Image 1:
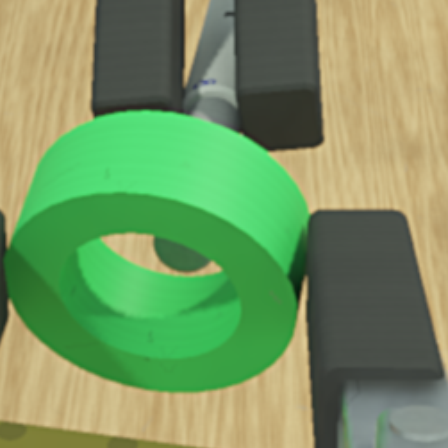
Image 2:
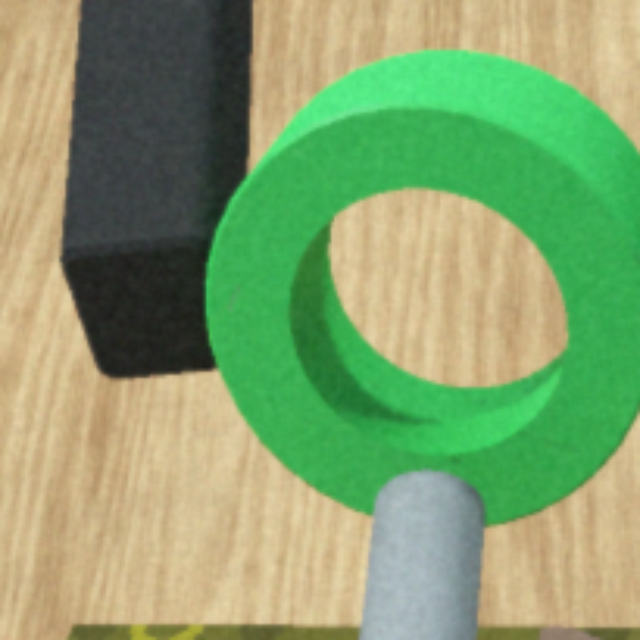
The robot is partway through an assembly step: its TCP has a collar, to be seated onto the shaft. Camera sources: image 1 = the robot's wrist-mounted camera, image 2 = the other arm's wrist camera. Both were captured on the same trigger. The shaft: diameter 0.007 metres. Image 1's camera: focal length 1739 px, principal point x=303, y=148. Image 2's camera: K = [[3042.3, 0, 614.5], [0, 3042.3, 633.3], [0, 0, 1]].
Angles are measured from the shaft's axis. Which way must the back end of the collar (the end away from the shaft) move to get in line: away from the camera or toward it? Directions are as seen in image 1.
Toward it
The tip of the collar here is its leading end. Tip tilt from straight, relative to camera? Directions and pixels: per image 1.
20.6° toward the camera.
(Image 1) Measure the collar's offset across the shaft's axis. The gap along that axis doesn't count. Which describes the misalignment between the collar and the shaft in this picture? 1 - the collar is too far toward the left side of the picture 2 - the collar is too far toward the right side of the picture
1
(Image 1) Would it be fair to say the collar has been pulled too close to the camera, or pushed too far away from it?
pulled
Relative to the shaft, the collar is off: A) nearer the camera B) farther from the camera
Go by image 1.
A
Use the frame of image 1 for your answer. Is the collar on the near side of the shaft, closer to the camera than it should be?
Yes
